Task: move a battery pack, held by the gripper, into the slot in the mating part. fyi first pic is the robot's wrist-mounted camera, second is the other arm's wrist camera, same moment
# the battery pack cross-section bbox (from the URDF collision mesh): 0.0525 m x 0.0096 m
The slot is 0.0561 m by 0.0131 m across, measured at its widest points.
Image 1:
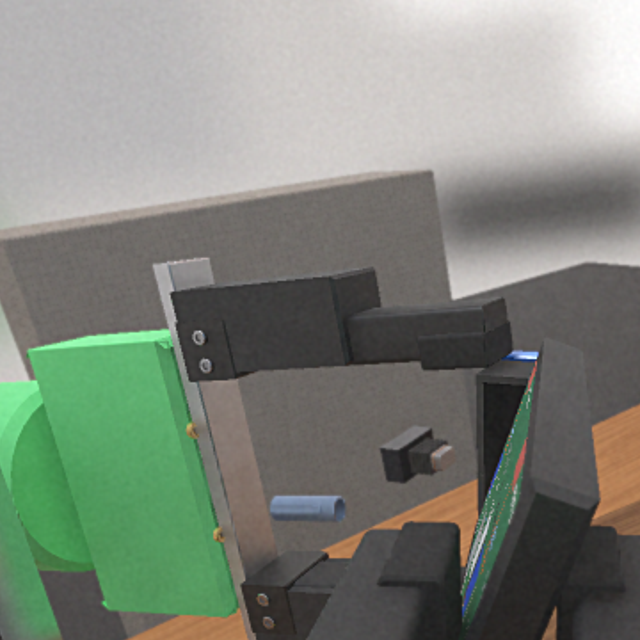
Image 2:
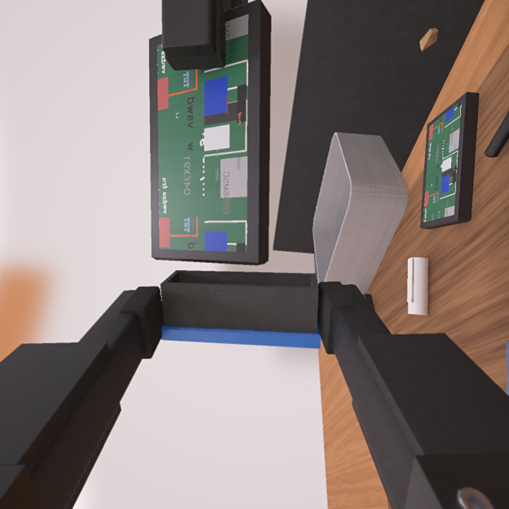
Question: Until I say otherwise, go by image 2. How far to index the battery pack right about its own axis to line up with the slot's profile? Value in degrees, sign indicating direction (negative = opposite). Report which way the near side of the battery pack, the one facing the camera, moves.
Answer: 19
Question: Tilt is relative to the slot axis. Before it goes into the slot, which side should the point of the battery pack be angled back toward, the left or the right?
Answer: It should be angled back toward the right.
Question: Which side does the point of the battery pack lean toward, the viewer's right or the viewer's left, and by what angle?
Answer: The viewer's left, 3°
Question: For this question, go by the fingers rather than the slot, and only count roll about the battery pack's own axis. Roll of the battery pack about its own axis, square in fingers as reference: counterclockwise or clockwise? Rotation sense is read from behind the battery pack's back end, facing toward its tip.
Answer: Clockwise
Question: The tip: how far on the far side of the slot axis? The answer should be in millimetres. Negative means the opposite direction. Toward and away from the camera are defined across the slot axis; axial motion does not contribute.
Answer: 9.6
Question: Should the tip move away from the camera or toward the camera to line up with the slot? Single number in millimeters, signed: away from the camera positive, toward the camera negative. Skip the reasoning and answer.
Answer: -9.6
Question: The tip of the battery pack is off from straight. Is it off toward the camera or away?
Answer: toward
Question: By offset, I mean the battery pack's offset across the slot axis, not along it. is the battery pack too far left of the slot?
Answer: yes
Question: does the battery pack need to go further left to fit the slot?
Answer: no
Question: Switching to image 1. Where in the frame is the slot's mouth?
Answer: (508,487)
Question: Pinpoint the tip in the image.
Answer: (526,440)
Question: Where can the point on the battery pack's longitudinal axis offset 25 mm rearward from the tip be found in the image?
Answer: (522,475)
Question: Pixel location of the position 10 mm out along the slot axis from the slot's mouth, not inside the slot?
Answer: (497,502)
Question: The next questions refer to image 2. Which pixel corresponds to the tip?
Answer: (206,261)
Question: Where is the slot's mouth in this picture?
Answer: (240,278)
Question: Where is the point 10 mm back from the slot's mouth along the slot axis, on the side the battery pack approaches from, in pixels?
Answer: (239,254)
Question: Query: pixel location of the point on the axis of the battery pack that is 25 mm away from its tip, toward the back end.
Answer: (206,201)
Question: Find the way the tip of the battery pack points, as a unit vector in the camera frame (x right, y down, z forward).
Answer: [-0.01, 1.00, 0.06]
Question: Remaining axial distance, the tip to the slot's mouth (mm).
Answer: 4.7 mm
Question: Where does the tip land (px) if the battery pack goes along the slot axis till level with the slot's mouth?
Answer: (207,272)
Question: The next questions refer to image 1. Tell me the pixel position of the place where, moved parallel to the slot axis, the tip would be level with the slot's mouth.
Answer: (531,434)
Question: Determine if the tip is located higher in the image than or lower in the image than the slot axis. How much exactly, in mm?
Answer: 15.2 mm higher
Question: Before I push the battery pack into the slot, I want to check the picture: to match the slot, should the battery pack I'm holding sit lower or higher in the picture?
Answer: lower
